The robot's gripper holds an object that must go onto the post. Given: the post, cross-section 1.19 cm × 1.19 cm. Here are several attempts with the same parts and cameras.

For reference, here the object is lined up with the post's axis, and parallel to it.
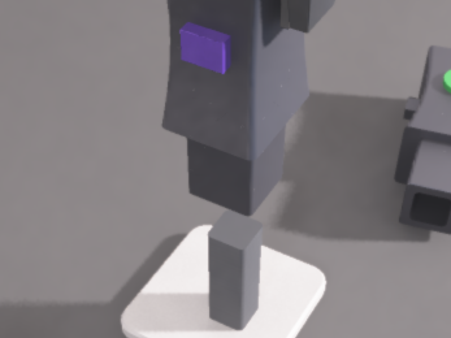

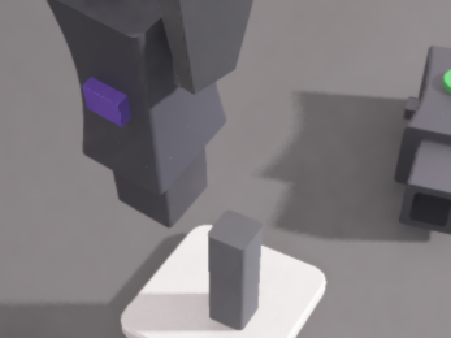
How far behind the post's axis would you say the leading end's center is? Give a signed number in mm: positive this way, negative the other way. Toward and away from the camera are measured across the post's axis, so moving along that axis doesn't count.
10.9
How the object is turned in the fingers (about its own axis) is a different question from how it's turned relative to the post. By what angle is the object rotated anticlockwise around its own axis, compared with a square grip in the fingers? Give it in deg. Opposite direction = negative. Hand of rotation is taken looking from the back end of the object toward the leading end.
8

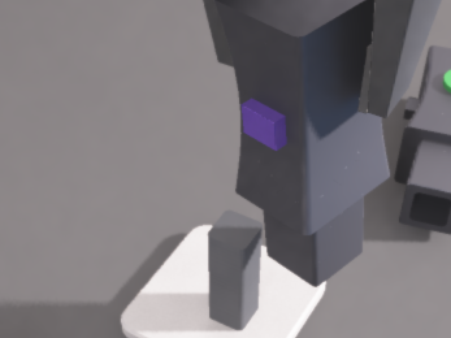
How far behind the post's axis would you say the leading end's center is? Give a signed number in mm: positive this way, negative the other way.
-10.0
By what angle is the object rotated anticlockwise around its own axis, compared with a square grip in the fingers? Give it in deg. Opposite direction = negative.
-18

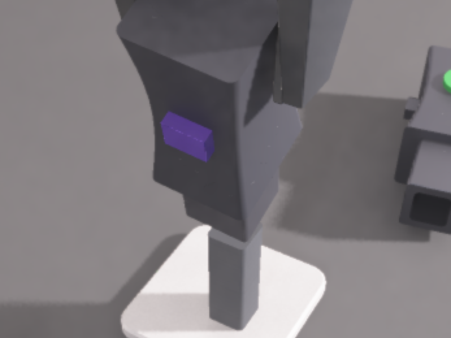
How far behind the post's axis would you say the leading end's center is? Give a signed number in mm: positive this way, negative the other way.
-2.6
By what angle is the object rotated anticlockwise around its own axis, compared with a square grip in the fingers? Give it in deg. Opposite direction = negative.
-1

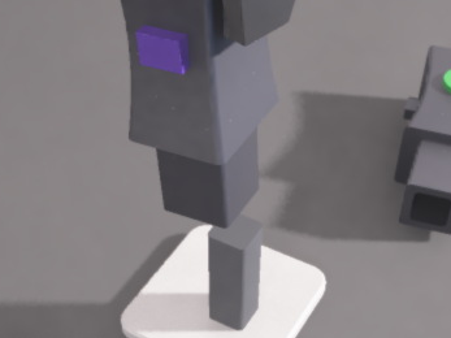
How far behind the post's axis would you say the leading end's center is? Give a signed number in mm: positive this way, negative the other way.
-6.7

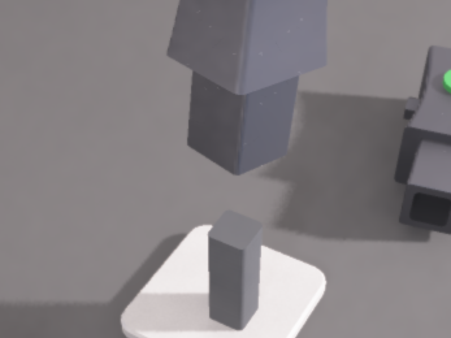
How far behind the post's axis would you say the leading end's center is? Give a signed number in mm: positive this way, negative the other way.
0.0

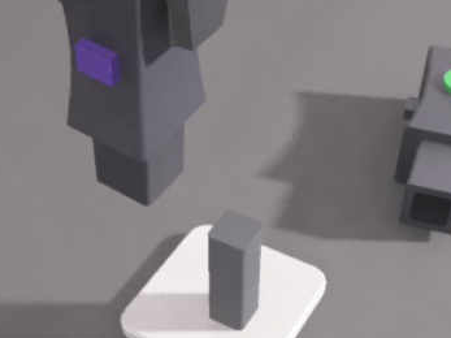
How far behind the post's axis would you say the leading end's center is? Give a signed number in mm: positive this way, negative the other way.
20.1

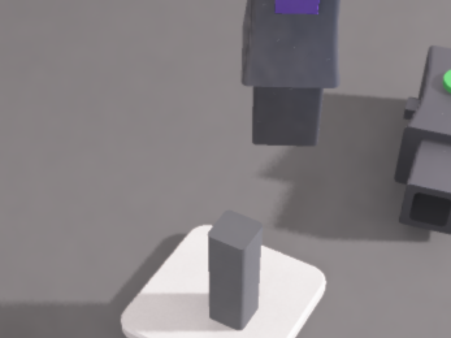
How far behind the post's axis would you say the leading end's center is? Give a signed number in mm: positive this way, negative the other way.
31.2
